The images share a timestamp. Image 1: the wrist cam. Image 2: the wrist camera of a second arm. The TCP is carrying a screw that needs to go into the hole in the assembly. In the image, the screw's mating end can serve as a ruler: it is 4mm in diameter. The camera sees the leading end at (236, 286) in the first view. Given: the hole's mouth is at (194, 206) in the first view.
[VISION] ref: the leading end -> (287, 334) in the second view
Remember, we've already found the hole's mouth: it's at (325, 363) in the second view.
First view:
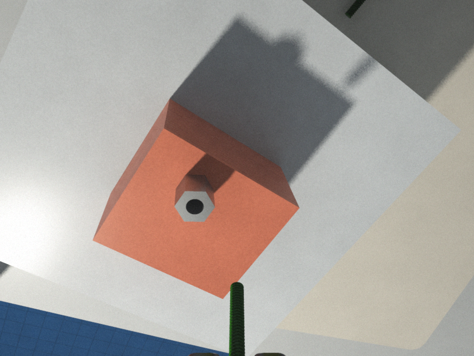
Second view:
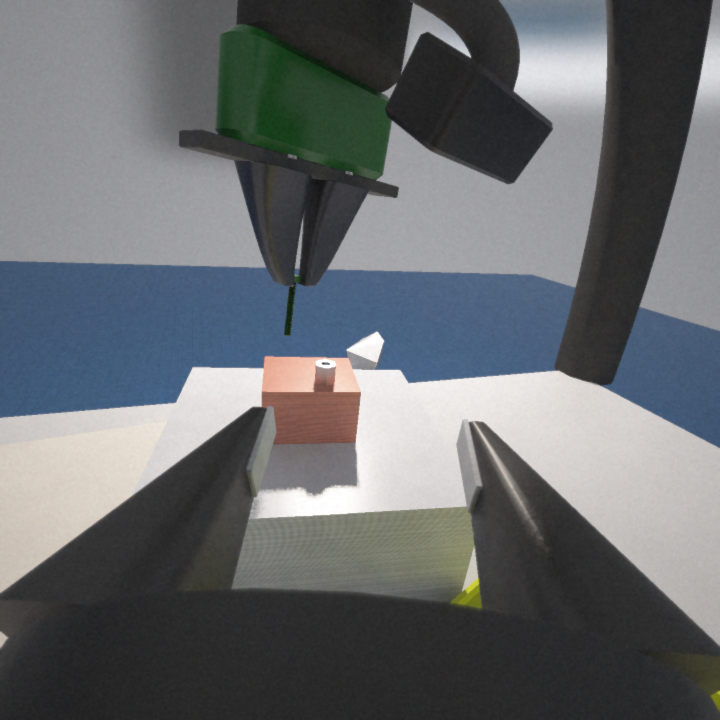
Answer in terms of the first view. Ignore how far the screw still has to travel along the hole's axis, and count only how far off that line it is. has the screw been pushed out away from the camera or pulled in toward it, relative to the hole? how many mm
pushed out away from the camera, 20.8 mm
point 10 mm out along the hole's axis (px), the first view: (194, 225)
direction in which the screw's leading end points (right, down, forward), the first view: [0.00, -0.45, 0.89]
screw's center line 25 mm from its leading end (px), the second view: (292, 289)
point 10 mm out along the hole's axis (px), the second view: (327, 346)
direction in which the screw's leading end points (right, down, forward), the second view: [-0.16, 0.93, 0.32]
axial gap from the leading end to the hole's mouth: 12.1 mm
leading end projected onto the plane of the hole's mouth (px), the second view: (286, 355)
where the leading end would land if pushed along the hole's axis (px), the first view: (233, 260)
